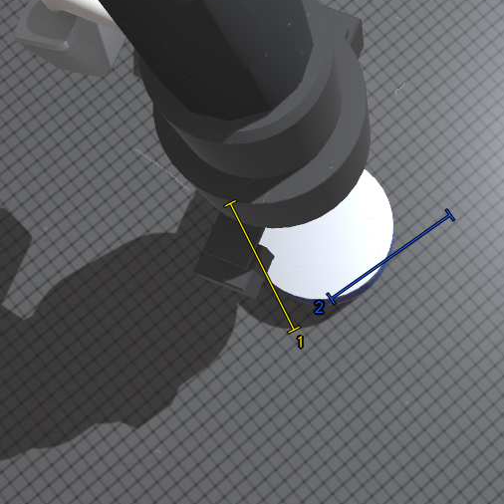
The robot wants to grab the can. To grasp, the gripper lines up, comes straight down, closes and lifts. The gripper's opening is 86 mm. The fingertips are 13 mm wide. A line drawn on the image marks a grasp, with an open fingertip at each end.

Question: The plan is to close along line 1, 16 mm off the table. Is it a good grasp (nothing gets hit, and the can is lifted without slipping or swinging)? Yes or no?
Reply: No
